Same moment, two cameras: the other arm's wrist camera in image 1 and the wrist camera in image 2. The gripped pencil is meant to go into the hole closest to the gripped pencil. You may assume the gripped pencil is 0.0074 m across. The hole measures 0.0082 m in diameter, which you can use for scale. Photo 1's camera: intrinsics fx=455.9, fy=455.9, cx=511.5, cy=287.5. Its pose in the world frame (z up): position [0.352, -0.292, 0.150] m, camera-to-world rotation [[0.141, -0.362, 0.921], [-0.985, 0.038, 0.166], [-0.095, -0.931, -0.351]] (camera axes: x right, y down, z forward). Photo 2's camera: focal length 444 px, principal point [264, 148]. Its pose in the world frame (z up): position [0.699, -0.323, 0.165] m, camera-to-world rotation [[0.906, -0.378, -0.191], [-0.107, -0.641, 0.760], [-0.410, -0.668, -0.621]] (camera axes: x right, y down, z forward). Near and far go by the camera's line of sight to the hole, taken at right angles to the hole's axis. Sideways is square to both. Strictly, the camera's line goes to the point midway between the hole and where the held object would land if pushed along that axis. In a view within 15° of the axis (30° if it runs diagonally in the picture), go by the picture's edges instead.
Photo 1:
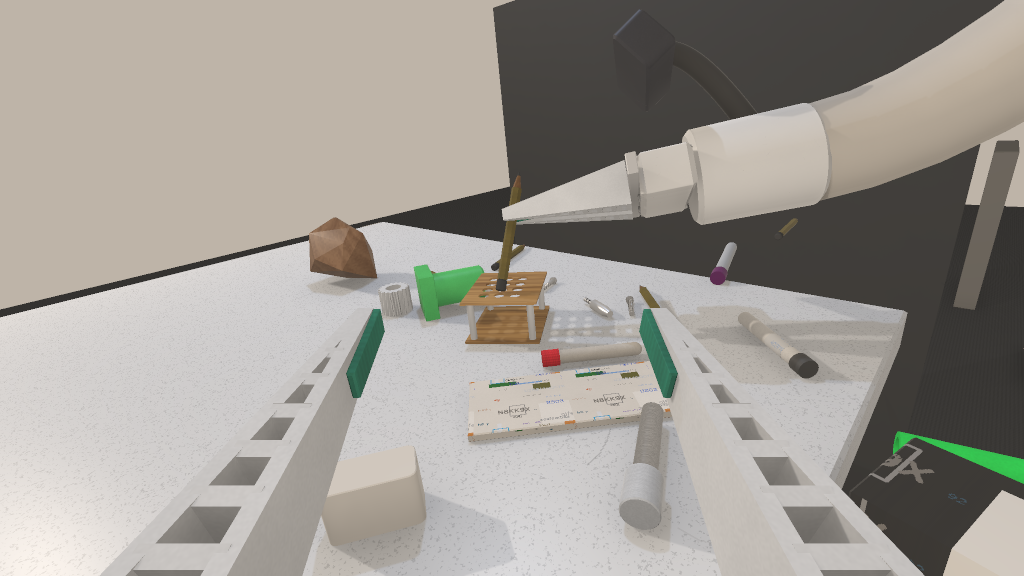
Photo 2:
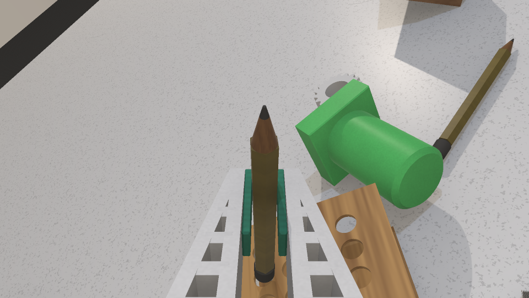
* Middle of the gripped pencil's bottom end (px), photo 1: [500, 291]
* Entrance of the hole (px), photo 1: [499, 295]
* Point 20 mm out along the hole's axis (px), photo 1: [496, 268]
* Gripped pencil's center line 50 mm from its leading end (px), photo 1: [511, 222]
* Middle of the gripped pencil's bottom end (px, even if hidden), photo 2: [264, 274]
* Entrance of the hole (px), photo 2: [263, 276]
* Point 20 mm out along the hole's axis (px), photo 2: [239, 247]
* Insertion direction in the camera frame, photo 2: [0.41, 0.67, 0.62]
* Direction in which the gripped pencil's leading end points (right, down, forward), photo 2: [0.00, 0.63, 0.78]
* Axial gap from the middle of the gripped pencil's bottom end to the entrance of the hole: 2.6 mm
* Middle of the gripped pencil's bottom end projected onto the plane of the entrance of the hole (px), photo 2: [267, 277]
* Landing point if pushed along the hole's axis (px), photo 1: [500, 294]
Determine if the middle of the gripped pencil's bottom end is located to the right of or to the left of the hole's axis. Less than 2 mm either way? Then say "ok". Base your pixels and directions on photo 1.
ok
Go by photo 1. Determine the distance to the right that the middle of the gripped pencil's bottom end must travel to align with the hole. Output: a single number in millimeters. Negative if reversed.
-1.2
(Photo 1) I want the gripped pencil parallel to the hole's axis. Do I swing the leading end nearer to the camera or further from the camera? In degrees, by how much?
Further, 21°
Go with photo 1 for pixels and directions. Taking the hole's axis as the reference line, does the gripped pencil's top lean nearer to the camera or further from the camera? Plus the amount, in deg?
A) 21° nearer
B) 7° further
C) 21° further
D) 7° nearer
C
